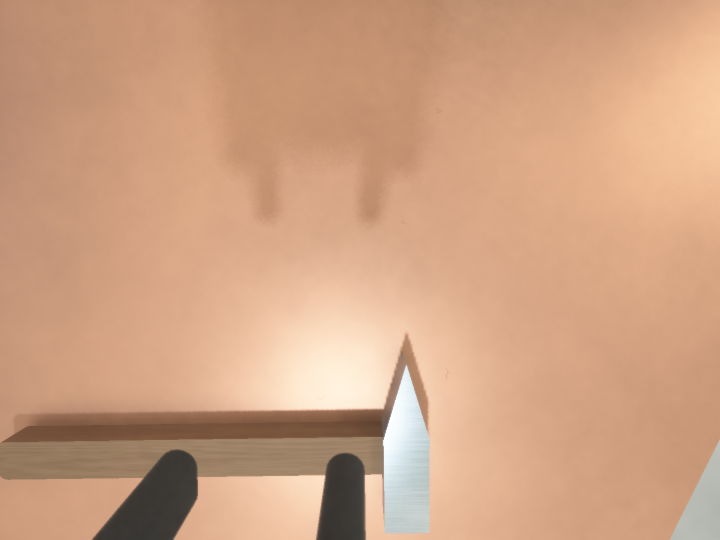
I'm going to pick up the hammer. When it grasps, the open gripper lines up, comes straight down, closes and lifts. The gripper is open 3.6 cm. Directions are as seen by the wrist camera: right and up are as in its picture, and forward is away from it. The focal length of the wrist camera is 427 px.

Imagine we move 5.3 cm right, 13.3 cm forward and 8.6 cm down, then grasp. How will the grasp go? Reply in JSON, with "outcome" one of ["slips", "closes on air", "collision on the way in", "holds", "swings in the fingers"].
{"outcome": "holds"}

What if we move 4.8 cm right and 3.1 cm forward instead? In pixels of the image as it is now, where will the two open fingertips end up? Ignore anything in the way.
(365, 436) and (466, 438)

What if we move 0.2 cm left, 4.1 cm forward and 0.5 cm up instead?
(233, 413) and (328, 415)
